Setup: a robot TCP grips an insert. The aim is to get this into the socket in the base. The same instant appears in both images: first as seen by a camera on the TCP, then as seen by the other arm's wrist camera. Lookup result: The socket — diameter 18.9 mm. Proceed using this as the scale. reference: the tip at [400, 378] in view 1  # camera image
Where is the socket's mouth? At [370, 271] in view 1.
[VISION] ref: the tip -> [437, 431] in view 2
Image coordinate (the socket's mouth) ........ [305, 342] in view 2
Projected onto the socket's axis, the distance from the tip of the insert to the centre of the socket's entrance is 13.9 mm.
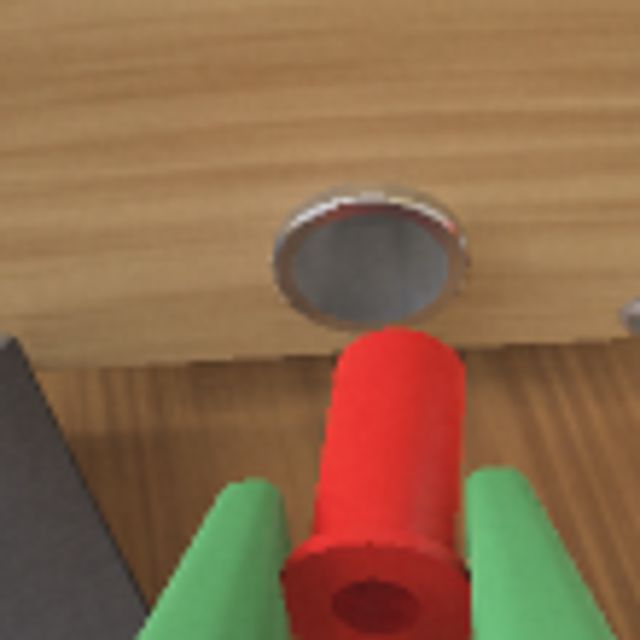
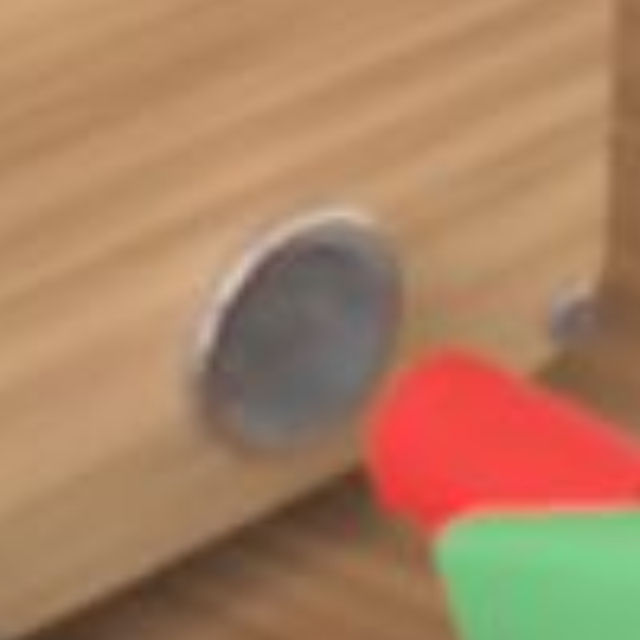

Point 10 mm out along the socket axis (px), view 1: [371, 332]
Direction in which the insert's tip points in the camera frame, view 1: [-0.02, -0.76, 0.65]
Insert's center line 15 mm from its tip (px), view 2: [543, 492]
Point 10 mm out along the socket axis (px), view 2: [380, 389]
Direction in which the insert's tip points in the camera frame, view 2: [-0.60, -0.45, 0.67]
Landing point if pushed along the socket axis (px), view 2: [333, 367]
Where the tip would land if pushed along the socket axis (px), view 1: [398, 291]
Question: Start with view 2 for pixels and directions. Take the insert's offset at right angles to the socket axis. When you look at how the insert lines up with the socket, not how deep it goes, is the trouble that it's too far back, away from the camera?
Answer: Yes
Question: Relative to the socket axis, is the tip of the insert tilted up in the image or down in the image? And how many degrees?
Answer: Down, 1°
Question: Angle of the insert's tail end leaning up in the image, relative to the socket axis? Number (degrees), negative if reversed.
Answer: 1
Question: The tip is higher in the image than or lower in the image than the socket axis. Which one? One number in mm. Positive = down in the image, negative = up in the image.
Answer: 0.5
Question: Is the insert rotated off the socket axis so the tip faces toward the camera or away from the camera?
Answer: Away
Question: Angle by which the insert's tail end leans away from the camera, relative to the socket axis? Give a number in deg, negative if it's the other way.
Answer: -9
